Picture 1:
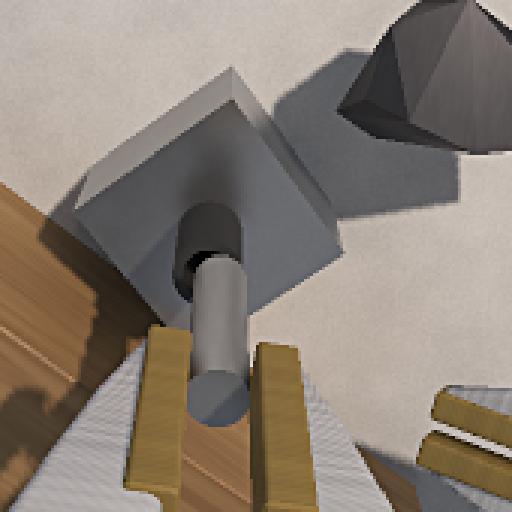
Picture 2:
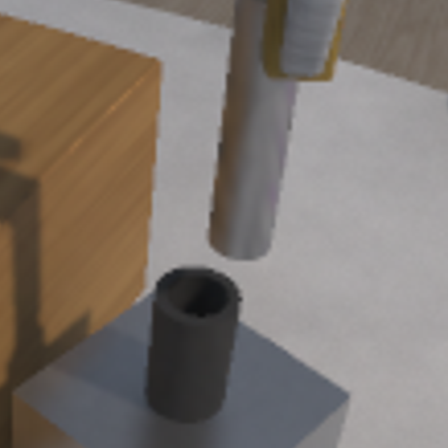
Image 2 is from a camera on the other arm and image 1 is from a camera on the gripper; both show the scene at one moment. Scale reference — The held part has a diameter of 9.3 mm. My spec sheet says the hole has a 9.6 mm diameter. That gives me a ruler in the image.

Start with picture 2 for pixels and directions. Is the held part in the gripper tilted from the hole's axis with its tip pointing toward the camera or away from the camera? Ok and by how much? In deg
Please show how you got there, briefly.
Tip at [239, 240]
20 mm back along its center line: [255, 128]
If it were straight, that would be at [255, 128]
The difference has a component of 0.0 px toward the camera
At about 4.12 px/mm, that's 0.0 / 4.12 = 0.0 mm
Its rear end leans asin(0.0 / 20) = 0° that way
Answer: 0°
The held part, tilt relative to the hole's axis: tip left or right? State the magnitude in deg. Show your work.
Tip at [239, 240]
20 mm back along its center line: [255, 128]
If it were straight, that would be at [255, 128]
The difference has a component of 0.0 px left
At about 7.5 px/mm, that's 0.0 / 7.5 = 0.0 mm
Its rear end leans asin(0.0 / 20) = 0° that way
Answer: 0°
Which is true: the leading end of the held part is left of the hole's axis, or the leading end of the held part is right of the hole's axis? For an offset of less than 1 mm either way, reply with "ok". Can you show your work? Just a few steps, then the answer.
Tip at [239, 240], hole at [198, 295]
Gap along the axis ≈ 12.8 mm
Pushed straight in, it lands at [229, 303]
Its miss has a component of 32.4 px right
Scale that way ≈ 6.56 px/mm
Offset = 32.4 / 6.56 = 4.9 mm
Answer: Right
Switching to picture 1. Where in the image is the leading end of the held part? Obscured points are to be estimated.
[220, 280]
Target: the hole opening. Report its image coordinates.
[207, 274]
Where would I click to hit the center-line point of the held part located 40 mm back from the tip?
[217, 392]
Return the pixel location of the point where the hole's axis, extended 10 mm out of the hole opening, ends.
[206, 296]
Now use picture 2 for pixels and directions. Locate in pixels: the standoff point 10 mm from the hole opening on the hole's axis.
[204, 246]
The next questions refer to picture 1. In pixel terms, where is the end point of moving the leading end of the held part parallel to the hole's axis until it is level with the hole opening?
[220, 253]
